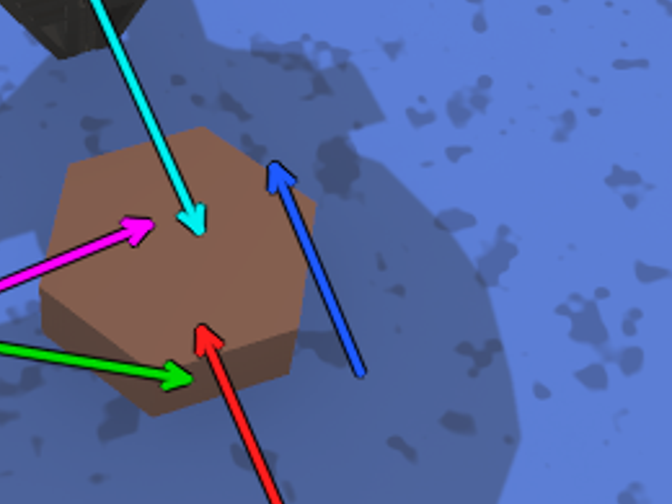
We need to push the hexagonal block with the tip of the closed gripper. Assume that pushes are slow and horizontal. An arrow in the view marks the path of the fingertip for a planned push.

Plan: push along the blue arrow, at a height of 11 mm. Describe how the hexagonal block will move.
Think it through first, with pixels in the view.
The push goes from (360, 373) to (274, 166).
In the view, it goes mostly up.
The center of mass is at (178, 268). Projected to the push's height, it's at (178, 260).
The push's line passes right of the center of mass.
Pushing up, right of the center of mass, turns it counterclockwise.
Answer: It slides, and turns counterclockwise by about 25° (seen from above).
